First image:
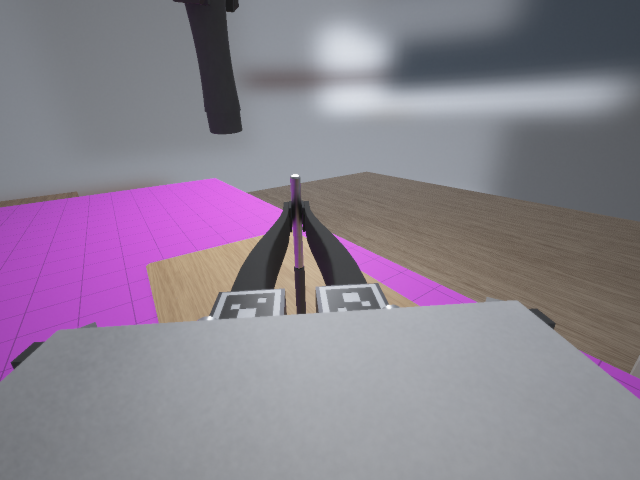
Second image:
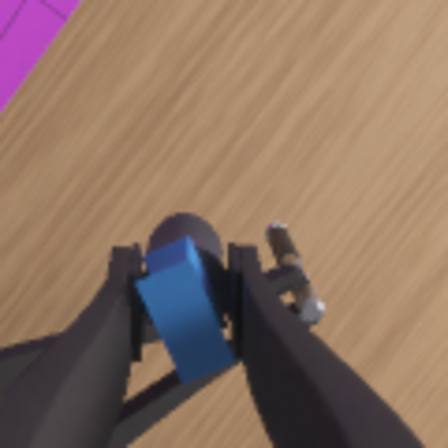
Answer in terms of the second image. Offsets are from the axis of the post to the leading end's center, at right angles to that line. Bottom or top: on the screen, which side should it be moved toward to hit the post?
bottom

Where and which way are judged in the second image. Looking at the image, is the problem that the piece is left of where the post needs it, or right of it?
It's left of it.

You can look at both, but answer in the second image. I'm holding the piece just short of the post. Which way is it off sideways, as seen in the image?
Left.
